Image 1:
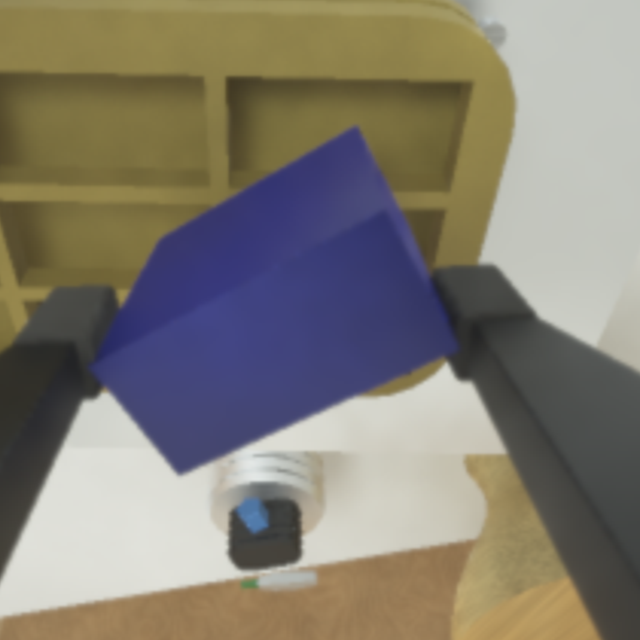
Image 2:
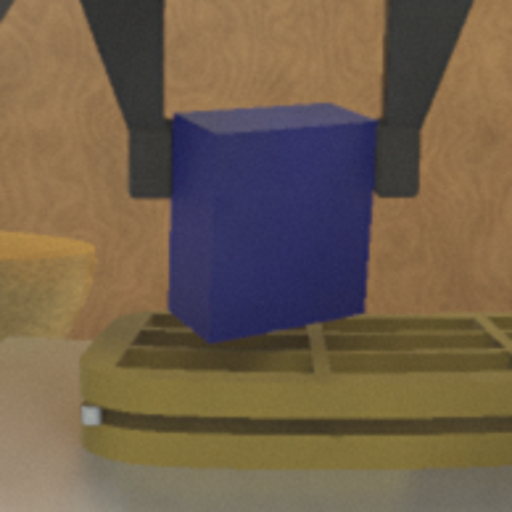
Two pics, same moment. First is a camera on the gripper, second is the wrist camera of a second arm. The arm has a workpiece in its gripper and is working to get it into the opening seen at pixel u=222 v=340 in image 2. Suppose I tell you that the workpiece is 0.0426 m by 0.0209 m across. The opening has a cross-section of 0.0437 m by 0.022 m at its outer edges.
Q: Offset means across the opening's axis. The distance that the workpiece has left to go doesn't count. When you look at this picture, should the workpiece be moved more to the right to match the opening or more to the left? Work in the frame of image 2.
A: left

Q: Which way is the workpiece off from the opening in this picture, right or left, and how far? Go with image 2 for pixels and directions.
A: Right, 10.9 mm

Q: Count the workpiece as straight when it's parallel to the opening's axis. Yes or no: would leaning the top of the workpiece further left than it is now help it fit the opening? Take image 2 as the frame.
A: yes

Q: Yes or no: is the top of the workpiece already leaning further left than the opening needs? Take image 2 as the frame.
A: no

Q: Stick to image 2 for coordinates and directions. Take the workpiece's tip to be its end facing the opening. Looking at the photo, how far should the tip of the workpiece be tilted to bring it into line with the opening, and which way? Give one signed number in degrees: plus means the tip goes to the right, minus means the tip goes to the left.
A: 2°

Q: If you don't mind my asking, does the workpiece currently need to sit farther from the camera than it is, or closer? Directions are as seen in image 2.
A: farther

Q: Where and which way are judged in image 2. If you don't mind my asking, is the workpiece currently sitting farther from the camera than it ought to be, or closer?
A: closer

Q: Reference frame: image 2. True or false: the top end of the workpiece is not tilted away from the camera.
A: True

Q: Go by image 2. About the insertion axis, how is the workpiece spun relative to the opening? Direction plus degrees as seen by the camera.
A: CCW 32°

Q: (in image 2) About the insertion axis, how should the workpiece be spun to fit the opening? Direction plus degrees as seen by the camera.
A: CW 32°

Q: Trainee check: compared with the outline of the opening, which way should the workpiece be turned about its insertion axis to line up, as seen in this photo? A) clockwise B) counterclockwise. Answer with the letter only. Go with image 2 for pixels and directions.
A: A

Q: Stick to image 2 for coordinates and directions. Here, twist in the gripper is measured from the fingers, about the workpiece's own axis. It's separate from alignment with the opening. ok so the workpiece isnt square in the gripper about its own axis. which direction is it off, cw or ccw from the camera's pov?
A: ccw

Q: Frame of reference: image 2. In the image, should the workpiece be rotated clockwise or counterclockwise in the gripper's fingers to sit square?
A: clockwise
